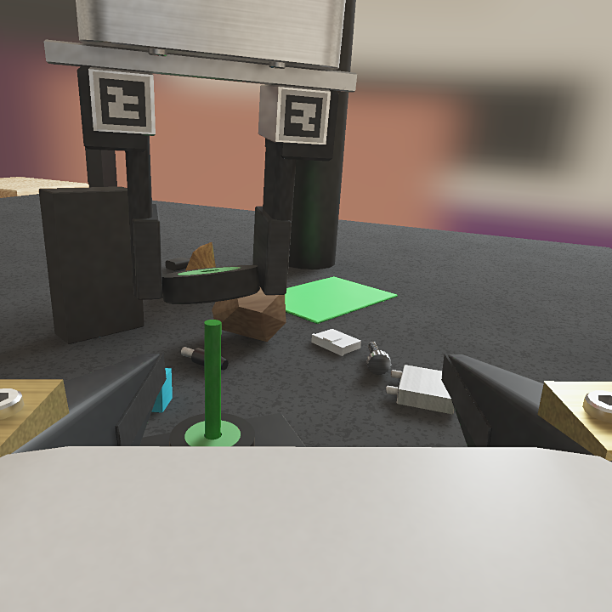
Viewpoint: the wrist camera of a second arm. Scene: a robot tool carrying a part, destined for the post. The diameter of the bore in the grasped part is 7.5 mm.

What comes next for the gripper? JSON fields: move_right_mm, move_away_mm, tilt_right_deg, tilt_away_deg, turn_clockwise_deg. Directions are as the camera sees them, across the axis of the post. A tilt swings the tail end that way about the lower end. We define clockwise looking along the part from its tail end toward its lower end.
{"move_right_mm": 0.0, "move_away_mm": 4.7, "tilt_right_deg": 7, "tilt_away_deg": -11, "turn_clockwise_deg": 0}
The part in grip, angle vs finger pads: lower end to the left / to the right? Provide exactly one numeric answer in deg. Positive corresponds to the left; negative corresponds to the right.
-5.5
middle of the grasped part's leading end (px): (212, 296)
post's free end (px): (212, 322)
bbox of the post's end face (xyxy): [204, 319, 221, 325]
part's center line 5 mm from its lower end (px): (211, 282)
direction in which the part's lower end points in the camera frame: [0.09, 0.98, 0.17]
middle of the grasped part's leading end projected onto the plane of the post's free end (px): (212, 326)
